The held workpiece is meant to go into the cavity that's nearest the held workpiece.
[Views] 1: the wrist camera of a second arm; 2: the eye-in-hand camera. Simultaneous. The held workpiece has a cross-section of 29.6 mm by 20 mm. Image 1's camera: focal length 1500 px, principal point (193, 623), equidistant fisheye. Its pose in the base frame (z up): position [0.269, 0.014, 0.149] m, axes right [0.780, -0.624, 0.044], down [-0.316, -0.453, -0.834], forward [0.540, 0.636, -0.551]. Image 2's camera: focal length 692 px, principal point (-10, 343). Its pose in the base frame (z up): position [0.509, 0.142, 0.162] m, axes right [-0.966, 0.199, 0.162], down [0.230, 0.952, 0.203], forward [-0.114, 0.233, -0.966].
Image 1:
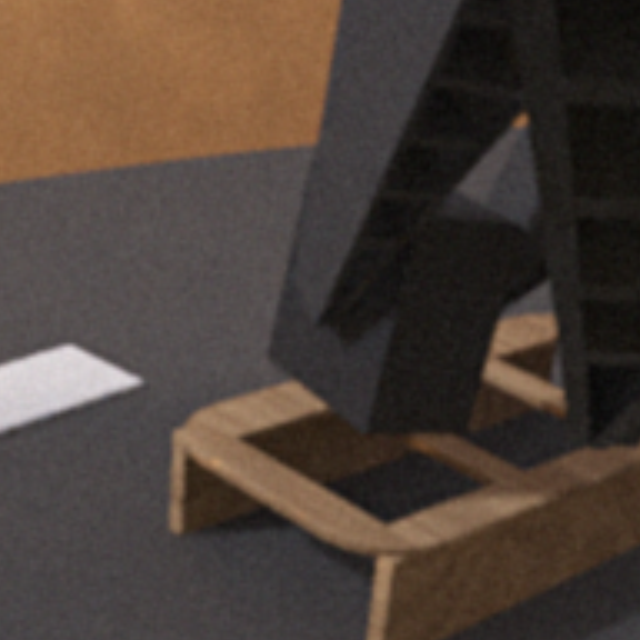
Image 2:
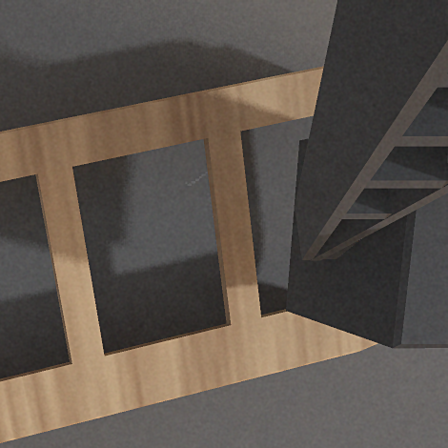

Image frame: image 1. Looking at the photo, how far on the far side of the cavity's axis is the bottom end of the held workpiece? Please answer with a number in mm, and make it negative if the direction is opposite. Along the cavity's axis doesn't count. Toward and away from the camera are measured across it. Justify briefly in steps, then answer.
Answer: Image 1: leading end at (363, 397), cavity at (365, 458)
Image 2: leading end at (347, 227), cavity at (313, 213)
Let g be the gap along the axis, d the offset away from image 1's camera, and s the offset to the right in image 1
s ≈ -1.3 mm
In image 1 it looks 9.8 mm out along the axis: 0.89 g + 0.45 d = 9.8
In image 2 it looks 2.3 mm across the axis (down is positive): 0.83 d - 0.55 s = 2.3
Solving: g = 10.0 mm, d = 1.9 mm
Answer: 1.9
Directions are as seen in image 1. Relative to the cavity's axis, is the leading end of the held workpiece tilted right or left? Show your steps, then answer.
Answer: Leading end at (363, 397)
20 mm back along its center line: (394, 280)
If it were straight, that would be at (376, 280)
The difference has a component of 18.0 px right
At about 6.47 px/mm, that's 18.0 / 6.47 = 2.8 mm
Its tail end leans asin(2.8 / 20) = 8° that way, so its leading end points left
Answer: Left
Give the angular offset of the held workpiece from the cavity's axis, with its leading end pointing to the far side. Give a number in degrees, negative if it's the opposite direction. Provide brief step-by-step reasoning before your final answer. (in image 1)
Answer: If it were straight, the held workpiece would be seen about 66° from end-on
It's seen about 71° from end-on
Its tail end leans 71 - 66 = 5° to the far side, so its leading end points to the near side
Answer: -5
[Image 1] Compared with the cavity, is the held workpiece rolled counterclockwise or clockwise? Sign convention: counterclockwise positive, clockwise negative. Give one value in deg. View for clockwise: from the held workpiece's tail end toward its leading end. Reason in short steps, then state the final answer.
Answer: Across its leading end, its midline runs from (315, 397) to (409, 397)
Matched to the cavity, that would run from (322, 402) to (402, 392)
So it's rolled about 11° clockwise
Answer: -11
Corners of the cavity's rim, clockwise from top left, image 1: (234, 437), (347, 401), (498, 482), (386, 526)
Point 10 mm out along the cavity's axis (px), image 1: (371, 403)
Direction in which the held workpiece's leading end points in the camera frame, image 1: [-0.19, 0.85, 0.49]
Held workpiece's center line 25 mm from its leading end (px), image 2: (436, 232)
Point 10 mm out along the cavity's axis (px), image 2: (348, 214)
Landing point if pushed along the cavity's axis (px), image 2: (312, 225)
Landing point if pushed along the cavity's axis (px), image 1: (357, 453)
